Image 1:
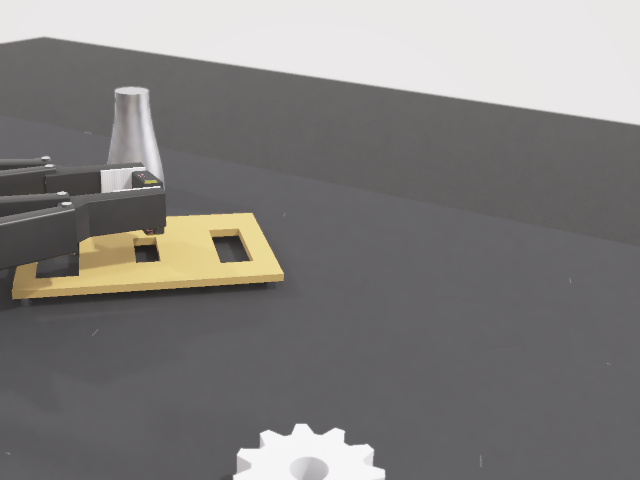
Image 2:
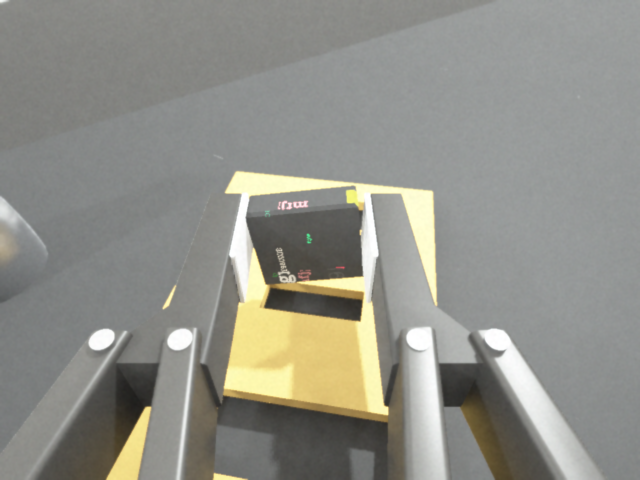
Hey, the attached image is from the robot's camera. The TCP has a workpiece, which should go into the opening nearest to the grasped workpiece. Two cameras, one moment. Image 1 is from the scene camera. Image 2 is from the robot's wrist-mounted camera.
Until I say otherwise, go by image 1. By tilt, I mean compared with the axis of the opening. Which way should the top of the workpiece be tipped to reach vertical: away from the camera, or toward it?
toward
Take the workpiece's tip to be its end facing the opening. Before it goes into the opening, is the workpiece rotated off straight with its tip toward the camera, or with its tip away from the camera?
It's rotated with its tip toward the camera.
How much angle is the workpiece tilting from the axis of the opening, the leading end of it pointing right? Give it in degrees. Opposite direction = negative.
0
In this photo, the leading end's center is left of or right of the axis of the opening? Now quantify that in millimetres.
Right, 1.5 mm
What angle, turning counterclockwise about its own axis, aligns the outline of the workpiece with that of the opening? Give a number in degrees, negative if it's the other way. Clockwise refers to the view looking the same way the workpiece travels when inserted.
-10
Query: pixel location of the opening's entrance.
(146,249)
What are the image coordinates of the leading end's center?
(148,228)
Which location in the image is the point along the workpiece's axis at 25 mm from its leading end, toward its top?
(146,183)
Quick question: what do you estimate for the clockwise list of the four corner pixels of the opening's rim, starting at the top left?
(132,238), (155,237), (160,261), (136,262)
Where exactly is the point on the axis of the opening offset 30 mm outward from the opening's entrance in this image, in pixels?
(144,198)
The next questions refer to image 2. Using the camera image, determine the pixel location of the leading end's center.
(314,271)
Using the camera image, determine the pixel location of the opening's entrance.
(312,299)
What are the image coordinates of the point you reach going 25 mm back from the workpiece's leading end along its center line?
(303,210)
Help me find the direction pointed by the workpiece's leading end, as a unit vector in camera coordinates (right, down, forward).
[0.12, 0.73, 0.67]
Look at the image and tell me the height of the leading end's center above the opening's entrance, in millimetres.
12.6 mm
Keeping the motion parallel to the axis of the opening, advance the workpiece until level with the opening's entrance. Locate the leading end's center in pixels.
(314,296)
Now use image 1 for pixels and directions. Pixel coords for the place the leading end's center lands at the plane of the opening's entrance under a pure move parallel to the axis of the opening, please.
(149,249)
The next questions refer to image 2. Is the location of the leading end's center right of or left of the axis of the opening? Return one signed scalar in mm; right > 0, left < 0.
0.7
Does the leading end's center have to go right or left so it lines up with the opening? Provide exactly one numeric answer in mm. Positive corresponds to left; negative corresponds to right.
0.7
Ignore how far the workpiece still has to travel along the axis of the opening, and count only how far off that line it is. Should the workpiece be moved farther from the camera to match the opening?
No
